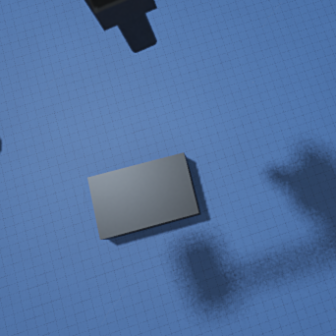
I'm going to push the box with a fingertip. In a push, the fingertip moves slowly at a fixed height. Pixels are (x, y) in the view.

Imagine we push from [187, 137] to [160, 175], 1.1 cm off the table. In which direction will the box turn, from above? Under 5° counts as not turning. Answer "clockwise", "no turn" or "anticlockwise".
clockwise
